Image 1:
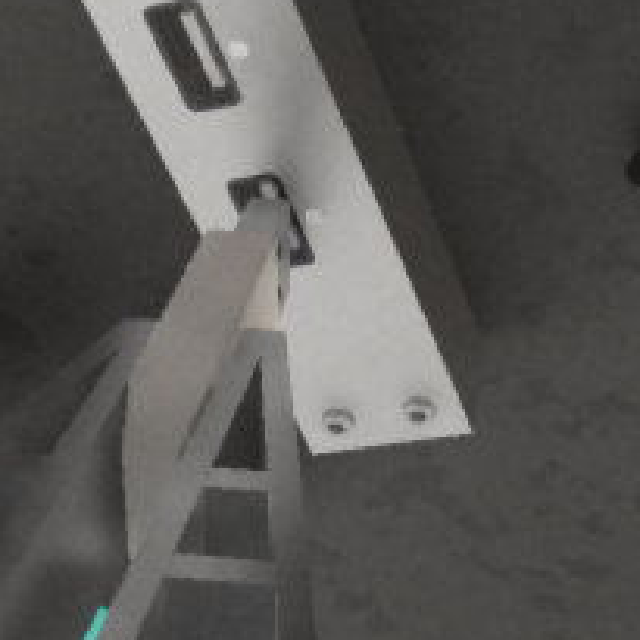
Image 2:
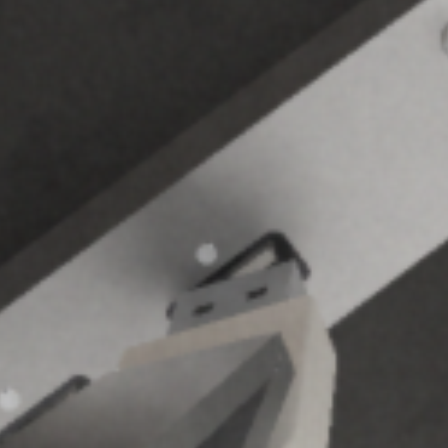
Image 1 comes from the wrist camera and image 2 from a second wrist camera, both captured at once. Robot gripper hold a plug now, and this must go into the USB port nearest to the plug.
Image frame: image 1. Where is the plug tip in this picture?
[271, 243]

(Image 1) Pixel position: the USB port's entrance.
[271, 223]

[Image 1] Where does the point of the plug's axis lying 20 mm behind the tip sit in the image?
[224, 349]

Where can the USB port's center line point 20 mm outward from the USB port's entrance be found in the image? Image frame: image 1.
[233, 352]

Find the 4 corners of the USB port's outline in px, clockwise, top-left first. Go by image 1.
[231, 185], [272, 177], [310, 259], [270, 266]

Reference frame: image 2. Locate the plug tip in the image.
[244, 296]

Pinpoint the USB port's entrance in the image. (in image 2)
[238, 292]

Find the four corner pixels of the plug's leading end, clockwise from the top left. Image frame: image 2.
[177, 293], [295, 258], [310, 298], [193, 333]

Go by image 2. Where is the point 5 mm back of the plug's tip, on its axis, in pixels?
[238, 319]

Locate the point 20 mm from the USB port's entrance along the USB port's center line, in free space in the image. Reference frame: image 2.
[251, 372]

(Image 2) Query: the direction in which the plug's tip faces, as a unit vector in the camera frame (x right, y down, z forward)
[-0.06, -0.27, 0.96]

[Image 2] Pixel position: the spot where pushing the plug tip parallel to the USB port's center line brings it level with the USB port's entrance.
[242, 286]

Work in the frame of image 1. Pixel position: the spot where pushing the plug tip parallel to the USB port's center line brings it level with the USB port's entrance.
[275, 226]

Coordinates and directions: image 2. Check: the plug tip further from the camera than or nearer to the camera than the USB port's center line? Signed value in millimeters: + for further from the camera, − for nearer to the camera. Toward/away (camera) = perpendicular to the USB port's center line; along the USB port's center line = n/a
-0.6

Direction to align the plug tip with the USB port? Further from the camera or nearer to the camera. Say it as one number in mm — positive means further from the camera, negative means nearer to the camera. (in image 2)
0.6

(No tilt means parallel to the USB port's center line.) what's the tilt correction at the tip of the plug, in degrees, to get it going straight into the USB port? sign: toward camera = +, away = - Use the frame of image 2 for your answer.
-4°

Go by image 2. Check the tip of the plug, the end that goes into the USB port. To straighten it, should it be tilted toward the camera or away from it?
Away from it

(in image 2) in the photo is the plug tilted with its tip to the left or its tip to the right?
right

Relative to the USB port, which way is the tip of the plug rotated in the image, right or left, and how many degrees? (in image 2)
Right, 10 degrees

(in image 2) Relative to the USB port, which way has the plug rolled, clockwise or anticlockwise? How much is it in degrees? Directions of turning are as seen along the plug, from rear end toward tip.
clockwise, 17 degrees
